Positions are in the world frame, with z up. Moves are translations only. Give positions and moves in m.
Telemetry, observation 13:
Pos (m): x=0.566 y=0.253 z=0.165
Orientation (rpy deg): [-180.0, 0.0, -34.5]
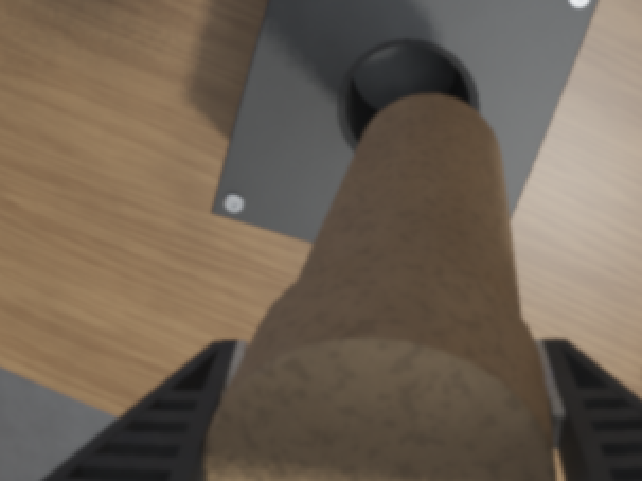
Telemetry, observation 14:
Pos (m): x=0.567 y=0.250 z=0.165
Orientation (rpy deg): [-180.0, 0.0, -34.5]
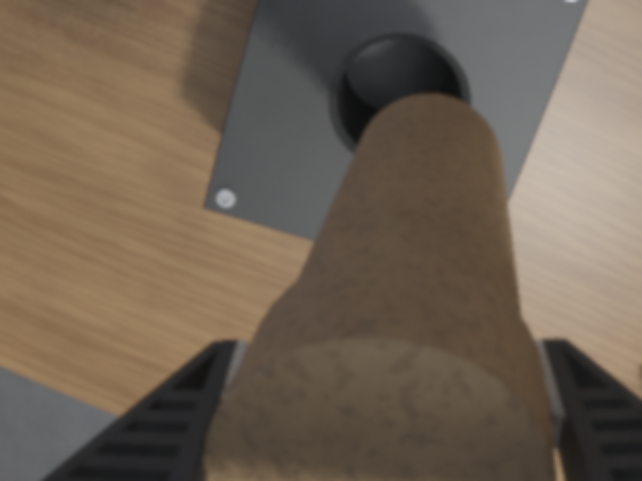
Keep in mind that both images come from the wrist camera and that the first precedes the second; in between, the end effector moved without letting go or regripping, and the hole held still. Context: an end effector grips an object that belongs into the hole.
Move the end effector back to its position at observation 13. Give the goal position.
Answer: x=0.566 y=0.253 z=0.165
